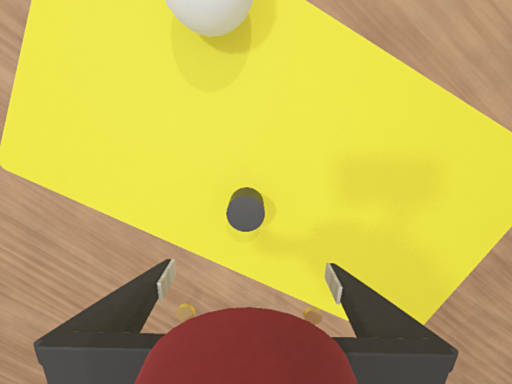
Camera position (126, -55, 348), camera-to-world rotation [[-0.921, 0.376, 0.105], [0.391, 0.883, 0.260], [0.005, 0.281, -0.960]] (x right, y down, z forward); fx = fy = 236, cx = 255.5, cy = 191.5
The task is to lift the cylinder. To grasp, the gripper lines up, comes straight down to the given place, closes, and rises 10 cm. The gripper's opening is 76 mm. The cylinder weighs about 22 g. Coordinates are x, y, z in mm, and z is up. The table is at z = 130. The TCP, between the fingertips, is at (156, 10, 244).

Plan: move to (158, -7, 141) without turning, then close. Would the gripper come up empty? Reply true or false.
true

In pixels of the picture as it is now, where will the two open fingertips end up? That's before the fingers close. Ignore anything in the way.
(201, 186) and (285, 189)

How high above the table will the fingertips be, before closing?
11 mm

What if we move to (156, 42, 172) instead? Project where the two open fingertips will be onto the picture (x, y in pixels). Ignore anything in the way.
(221, 247) and (312, 249)

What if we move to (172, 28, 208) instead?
(184, 265) and (296, 268)
